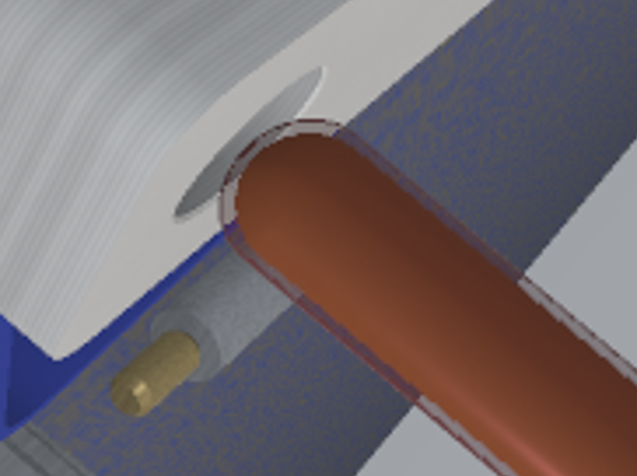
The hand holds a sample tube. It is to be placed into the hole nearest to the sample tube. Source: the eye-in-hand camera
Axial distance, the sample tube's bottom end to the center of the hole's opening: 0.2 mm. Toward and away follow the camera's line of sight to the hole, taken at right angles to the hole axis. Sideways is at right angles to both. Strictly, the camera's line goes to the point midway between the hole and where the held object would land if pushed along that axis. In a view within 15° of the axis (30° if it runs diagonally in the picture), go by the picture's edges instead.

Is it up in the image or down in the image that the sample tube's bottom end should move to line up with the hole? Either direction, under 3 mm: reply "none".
none
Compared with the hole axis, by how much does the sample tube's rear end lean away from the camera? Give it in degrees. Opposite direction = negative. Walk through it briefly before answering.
If it were straight, the sample tube would be seen about 78° from end-on
It's seen about 78° from end-on
Its rear end leans 78 - 78 = 0°
Final answer: 0
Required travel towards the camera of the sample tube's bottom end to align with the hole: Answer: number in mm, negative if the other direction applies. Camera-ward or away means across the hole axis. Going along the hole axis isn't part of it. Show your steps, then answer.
Tip at (247, 149), hole at (254, 142)
Gap along the axis ≈ 0.2 mm
Pushed straight in, it lands at (245, 147)
Its miss has a component of 2.9 px towards the camera
Scale that way ≈ 3.2 px/mm
Offset = 2.9 / 3.2 = 0.9 mm
Final answer: -0.9
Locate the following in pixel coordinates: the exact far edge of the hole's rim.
(267, 153)
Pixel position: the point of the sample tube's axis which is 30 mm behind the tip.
(607, 453)
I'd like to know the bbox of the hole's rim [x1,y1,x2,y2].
[177, 69, 325, 219]
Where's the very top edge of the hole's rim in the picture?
(325, 70)
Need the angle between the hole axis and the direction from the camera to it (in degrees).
78°
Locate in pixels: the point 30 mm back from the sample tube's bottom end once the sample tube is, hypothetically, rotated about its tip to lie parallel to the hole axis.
(607, 453)
